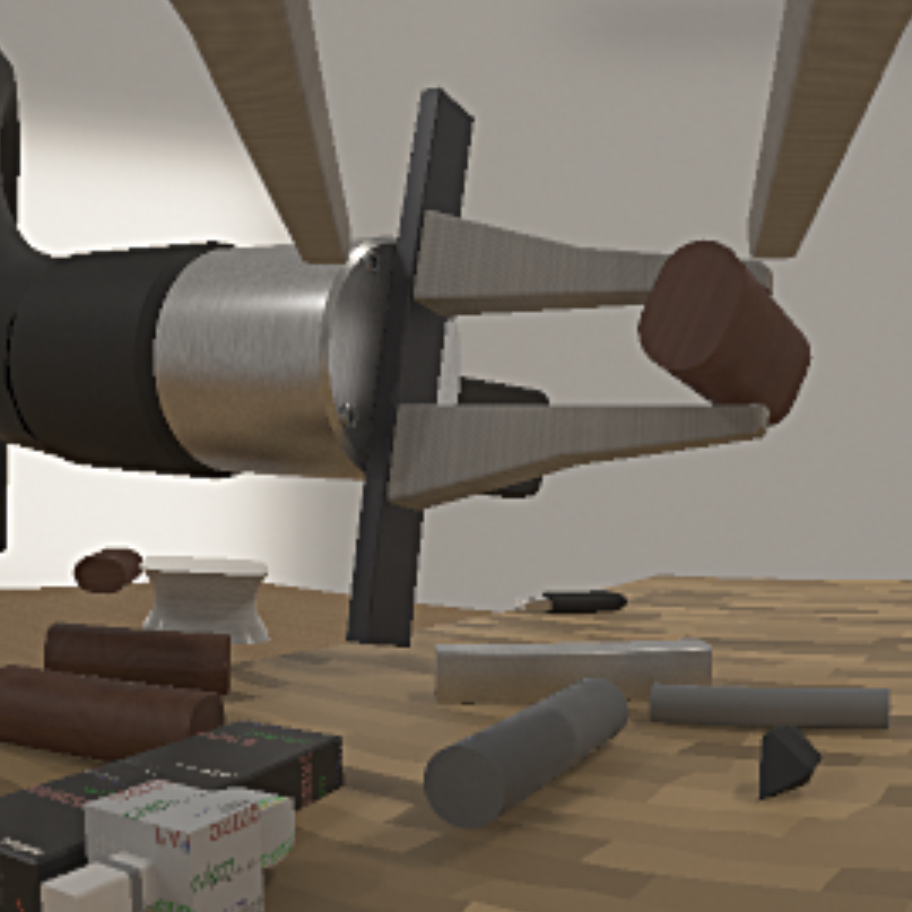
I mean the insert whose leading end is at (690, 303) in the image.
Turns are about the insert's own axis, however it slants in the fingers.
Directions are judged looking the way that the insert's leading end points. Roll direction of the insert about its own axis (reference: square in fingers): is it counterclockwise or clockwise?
counterclockwise
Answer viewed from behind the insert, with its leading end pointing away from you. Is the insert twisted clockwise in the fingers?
no
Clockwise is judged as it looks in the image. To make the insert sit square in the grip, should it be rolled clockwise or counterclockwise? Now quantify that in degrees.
21° counterclockwise
